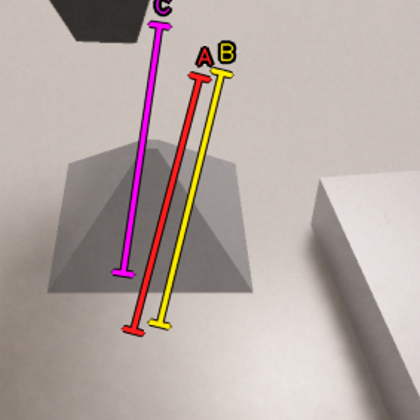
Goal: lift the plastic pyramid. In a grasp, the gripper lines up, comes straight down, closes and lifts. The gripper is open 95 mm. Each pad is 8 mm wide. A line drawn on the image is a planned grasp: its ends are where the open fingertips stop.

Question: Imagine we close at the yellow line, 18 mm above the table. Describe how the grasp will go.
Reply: It slips out as the fingers close.
